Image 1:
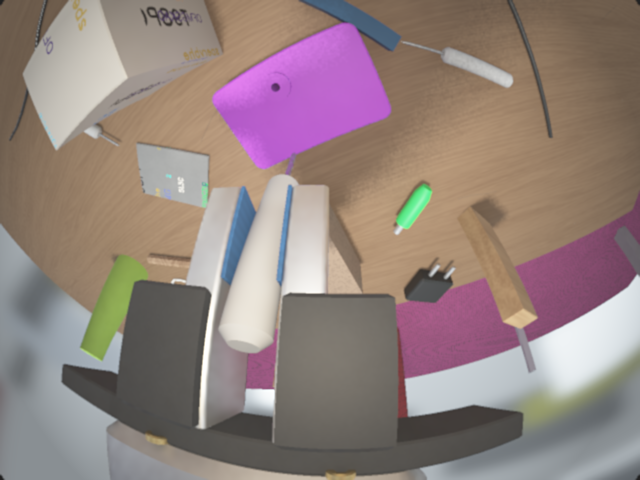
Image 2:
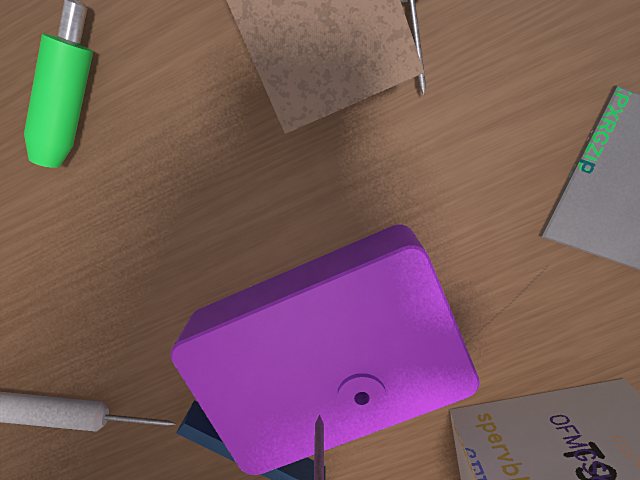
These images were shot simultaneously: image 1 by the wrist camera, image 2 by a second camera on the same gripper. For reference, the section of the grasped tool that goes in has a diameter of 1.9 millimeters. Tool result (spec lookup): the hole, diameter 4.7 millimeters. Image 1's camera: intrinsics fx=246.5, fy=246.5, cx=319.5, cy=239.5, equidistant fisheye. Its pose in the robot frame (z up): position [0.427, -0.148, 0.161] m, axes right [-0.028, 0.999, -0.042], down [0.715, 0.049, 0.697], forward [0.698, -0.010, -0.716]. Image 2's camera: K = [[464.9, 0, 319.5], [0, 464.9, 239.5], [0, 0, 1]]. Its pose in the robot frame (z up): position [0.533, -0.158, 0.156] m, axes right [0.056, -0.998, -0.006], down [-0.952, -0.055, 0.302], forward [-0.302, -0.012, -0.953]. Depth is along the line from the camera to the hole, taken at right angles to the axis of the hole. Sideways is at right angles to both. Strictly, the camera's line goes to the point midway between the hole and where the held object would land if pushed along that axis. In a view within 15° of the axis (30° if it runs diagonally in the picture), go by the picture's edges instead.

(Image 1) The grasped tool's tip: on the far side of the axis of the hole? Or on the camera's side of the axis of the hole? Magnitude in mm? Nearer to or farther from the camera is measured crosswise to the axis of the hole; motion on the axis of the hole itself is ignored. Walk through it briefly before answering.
Image 1: tip at [294, 152], hole at [275, 87]
Image 2: tip at [319, 415], hole at [361, 398]
Let g be the gap along the axis, d the offset away from image 1's camera, and s the offset to the right in image 1
s ≈ 22.6 mm
In image 1 it looks 9.8 mm out along the axis: 0.25 g + 0.91 d - 0.34 s = 9.8
In image 2 it looks 2.5 mm out along the axis: 0.6 g - 0.58 d - 0.56 s = 2.5
Solving: g = 34.6 mm, d = 9.7 mm
=> 9.7 mm to the far side
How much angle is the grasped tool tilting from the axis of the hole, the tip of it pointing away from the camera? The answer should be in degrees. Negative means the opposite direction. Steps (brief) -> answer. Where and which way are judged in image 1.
If it were straight, the grasped tool would be seen about 25° from end-on
It's seen about 25° from end-on
Its tail end leans 25 - 25 = 0°
=> 0
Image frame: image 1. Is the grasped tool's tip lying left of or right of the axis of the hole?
right
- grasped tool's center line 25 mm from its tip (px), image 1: [284, 185]
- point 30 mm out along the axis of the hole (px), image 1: [259, 99]
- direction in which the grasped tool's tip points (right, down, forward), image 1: [0.04, -0.70, 0.72]
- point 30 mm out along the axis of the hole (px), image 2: [372, 477]
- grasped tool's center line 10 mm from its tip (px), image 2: [319, 449]
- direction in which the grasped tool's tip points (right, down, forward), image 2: [0.00, -0.30, 0.95]
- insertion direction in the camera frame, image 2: [0.01, -0.30, 0.95]
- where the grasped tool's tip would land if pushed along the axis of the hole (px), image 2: [320, 335]
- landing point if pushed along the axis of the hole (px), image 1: [303, 125]
